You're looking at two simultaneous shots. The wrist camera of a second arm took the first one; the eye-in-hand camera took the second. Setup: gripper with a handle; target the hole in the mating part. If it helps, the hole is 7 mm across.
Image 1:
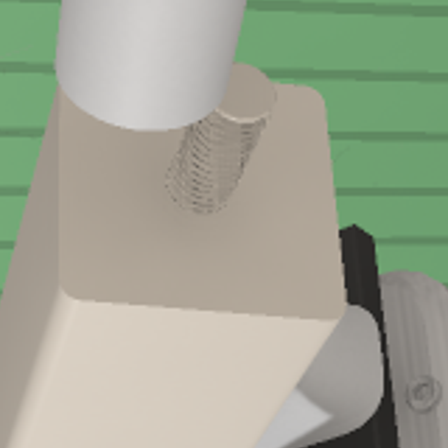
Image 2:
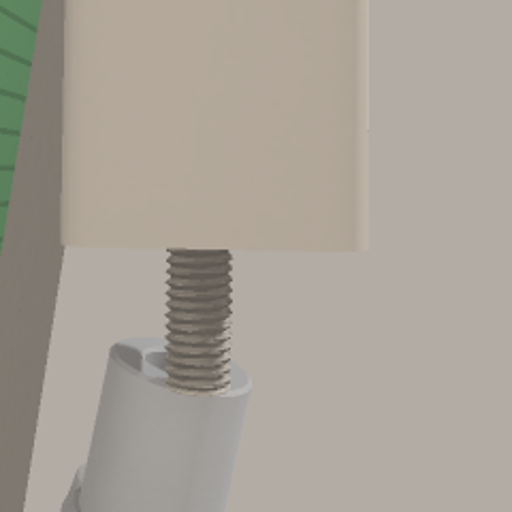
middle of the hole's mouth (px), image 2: x=181, y=362
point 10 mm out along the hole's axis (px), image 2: x=202, y=260
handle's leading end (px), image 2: x=197, y=387
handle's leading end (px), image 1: x=241, y=89
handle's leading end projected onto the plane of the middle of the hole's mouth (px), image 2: x=196, y=395
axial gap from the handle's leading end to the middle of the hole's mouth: 0.7 mm
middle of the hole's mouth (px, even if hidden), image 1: x=141, y=73
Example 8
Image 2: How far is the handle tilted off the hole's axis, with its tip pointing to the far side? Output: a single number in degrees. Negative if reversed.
-3
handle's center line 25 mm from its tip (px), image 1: x=170, y=251
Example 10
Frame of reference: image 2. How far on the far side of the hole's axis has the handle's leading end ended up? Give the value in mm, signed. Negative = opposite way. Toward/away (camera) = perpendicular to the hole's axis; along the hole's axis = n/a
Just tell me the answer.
-7.8
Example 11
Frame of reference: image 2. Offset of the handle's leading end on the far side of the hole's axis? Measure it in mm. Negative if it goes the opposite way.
-7.8
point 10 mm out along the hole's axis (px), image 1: x=126, y=162
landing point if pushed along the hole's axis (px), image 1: x=242, y=83
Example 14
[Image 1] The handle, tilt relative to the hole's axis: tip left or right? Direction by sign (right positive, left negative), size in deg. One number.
6
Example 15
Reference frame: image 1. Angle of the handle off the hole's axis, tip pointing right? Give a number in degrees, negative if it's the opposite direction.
6
